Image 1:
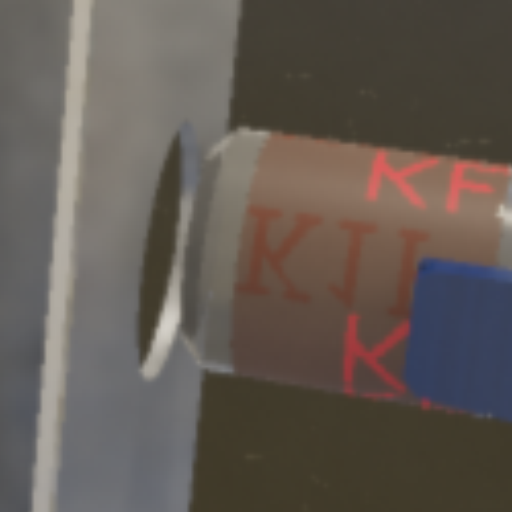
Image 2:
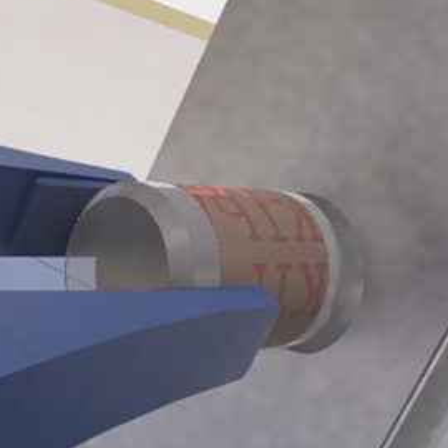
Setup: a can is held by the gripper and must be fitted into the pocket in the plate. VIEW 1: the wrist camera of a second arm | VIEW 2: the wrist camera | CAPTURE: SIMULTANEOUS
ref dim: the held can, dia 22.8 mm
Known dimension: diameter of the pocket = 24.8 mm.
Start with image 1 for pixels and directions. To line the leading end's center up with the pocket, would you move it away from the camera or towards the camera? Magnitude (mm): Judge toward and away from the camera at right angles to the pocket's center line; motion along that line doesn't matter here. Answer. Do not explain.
Away, 0.2 mm
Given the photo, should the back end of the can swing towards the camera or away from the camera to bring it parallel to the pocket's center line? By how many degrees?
0 degrees
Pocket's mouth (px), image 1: (170, 250)
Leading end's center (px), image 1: (202, 245)
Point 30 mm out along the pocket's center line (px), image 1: (488, 299)
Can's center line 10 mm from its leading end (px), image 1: (307, 261)
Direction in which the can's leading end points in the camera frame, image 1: [-0.97, -0.13, 0.21]
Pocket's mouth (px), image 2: (297, 273)
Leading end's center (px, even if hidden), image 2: (287, 268)
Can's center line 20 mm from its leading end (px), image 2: (194, 270)
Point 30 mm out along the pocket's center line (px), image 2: (153, 277)
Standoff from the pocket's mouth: 3.1 mm
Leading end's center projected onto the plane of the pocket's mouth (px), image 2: (300, 267)
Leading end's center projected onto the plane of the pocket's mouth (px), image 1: (171, 240)
